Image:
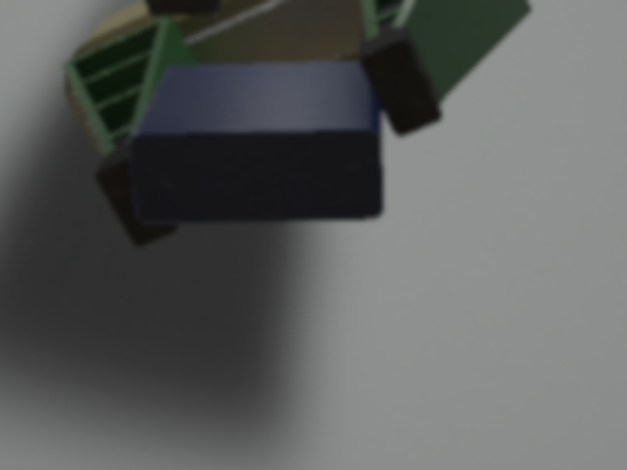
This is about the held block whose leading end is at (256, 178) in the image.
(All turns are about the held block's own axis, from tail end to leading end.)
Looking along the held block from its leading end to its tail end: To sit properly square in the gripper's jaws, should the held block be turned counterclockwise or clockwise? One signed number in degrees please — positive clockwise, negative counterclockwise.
-23
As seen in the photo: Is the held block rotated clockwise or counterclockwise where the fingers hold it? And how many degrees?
Clockwise, 23 degrees
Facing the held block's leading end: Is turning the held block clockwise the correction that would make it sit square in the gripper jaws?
No
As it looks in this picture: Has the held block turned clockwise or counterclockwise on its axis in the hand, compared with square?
Clockwise
